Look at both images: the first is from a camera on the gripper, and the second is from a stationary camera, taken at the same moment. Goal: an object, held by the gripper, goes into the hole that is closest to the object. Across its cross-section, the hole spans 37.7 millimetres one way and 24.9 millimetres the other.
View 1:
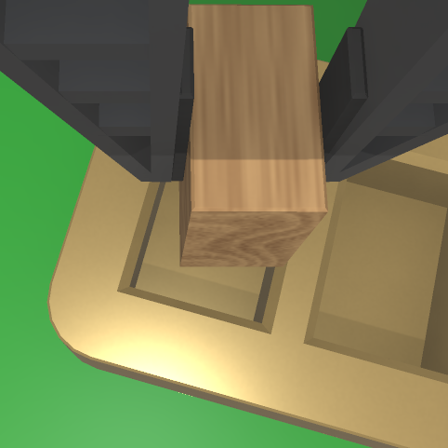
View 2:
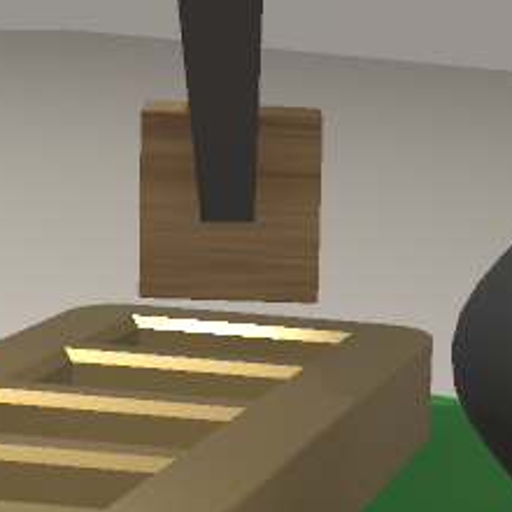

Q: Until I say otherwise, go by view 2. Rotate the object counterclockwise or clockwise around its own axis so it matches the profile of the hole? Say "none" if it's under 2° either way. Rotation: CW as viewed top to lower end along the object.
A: clockwise

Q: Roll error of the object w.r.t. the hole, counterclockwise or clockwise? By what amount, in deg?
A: counterclockwise, 16°

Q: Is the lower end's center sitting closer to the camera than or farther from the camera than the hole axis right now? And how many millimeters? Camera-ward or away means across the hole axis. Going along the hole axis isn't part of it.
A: closer, 1 mm
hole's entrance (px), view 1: (221, 206)
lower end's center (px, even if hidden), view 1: (228, 183)
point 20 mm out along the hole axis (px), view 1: (234, 168)
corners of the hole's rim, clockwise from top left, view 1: (182, 101), (307, 133), (263, 321), (129, 284)
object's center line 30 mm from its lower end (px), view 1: (253, 109)
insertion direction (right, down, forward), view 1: [-0.01, 0.29, 0.96]
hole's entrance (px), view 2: (219, 337)
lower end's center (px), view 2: (229, 292)
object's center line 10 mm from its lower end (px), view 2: (230, 236)
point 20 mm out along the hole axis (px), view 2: (221, 225)
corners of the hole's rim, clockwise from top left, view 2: (91, 341), (138, 317), (340, 333), (305, 358)
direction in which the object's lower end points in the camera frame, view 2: [-0.06, 0.97, 0.22]
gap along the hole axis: 8 mm
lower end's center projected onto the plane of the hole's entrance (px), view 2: (229, 338)
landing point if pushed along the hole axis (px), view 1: (223, 197)

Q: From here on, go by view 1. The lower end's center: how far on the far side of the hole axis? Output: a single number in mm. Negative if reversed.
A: +2
